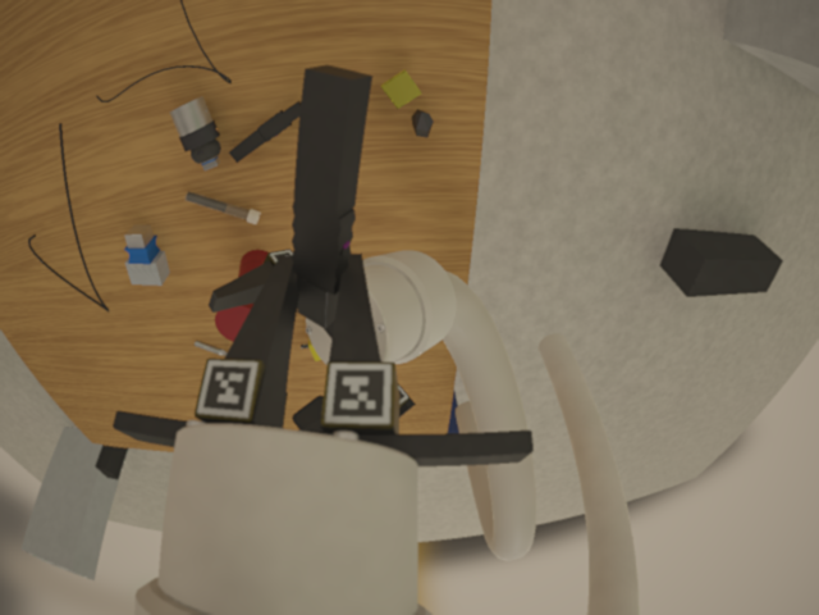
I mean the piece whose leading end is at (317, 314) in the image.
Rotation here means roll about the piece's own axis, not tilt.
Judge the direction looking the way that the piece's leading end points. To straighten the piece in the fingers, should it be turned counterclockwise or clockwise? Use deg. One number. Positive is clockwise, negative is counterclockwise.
-28
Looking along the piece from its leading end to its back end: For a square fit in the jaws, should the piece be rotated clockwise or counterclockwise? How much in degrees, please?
28 deg clockwise
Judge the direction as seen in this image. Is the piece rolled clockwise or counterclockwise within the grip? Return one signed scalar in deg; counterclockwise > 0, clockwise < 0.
-28
